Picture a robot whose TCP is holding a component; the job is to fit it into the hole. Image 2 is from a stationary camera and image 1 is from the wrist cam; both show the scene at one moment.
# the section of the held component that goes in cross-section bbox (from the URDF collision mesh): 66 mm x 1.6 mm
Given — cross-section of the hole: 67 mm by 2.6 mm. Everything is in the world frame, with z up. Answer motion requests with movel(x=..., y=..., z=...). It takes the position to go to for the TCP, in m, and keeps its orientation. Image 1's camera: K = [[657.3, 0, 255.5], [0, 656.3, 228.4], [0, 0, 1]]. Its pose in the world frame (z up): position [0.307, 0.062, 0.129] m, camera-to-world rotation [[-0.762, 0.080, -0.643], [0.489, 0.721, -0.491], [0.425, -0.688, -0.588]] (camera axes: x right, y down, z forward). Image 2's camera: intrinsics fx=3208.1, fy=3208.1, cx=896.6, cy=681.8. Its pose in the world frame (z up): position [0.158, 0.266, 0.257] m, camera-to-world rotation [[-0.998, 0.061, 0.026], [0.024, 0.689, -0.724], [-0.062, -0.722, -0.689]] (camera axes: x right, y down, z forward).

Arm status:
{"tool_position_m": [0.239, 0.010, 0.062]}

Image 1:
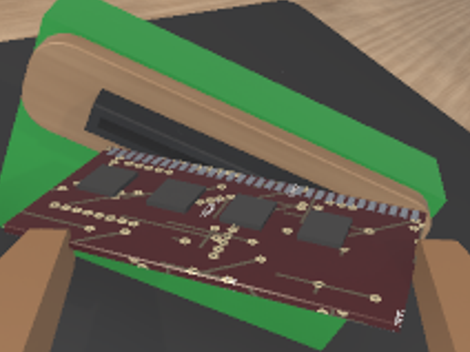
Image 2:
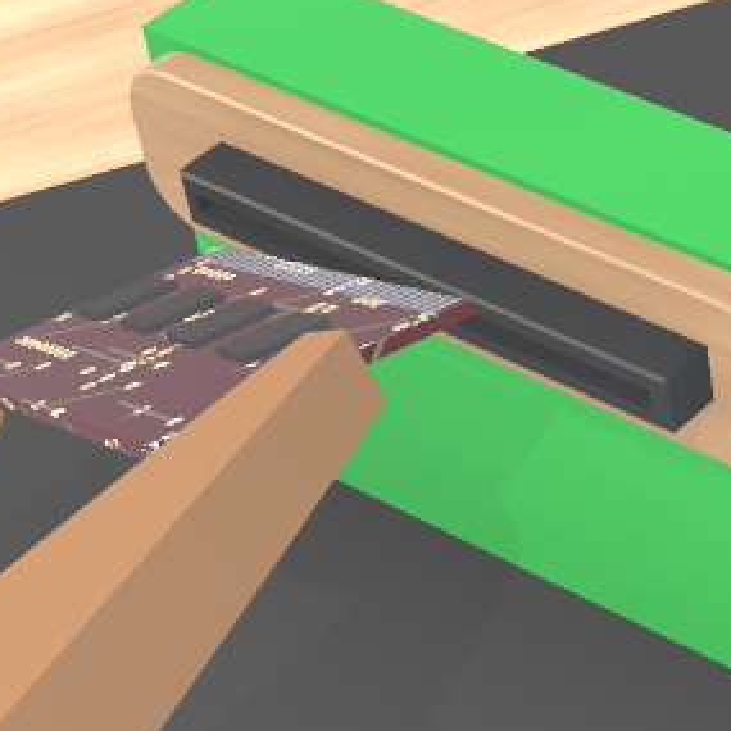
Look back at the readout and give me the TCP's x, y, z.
[0.239, 0.010, 0.062]
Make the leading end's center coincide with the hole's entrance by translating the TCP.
movel(x=0.233, y=0.003, z=0.053)
